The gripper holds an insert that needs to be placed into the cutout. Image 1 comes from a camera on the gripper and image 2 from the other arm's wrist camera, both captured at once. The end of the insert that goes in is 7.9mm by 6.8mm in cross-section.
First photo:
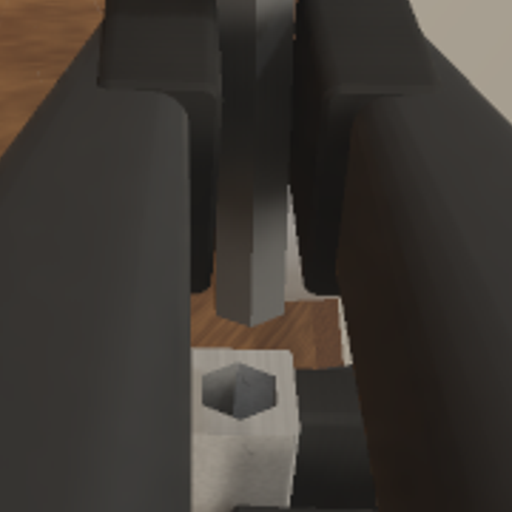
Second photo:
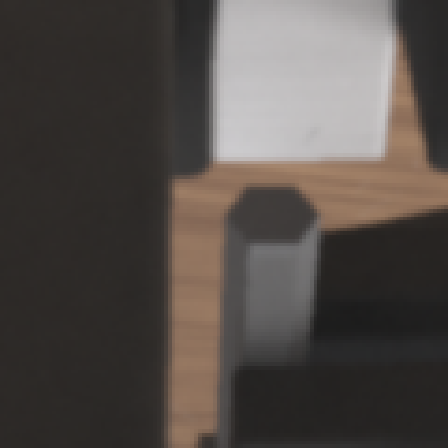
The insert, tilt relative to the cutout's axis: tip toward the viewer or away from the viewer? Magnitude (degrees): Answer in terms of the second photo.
Toward, 3°
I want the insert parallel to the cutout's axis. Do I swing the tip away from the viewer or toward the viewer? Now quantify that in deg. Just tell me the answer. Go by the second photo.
Away, 3°
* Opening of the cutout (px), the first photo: [239, 390]
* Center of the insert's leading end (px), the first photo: [248, 302]
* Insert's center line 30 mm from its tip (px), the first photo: [253, 46]
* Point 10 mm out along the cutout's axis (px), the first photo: [245, 322]
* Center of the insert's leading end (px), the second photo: [272, 214]
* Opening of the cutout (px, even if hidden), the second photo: [293, 107]
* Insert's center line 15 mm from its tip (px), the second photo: [264, 324]
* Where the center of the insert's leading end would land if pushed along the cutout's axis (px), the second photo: [277, 110]
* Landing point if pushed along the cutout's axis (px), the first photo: [241, 382]
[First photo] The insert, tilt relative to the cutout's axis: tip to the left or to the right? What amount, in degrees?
Right, 3°
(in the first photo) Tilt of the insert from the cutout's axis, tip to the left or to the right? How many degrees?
Right, 3°
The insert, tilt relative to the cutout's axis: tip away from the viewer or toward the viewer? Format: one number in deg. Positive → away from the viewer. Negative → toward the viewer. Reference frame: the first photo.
0
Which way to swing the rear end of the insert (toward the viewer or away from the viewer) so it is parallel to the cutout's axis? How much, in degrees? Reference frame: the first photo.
0°
